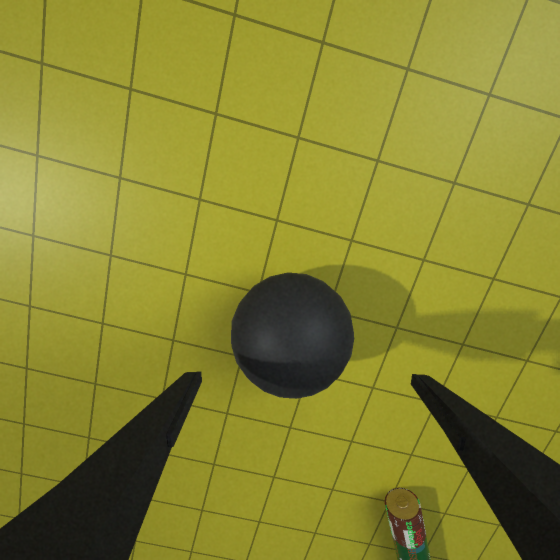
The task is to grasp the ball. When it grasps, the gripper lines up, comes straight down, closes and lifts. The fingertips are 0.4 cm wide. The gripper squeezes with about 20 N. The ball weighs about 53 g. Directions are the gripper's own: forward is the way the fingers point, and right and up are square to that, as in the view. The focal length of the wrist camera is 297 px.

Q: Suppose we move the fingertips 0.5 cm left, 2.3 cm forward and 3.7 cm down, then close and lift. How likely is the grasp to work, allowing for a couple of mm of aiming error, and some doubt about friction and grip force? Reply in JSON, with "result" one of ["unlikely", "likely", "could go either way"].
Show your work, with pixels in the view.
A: Open fingertips: (207, 418) and (368, 420)
Their height above the table: 3.6 cm
Way in: clear.
Between the pads: nothing. They close 1.1 cm to the side of it.
Answer: {"result": "unlikely"}
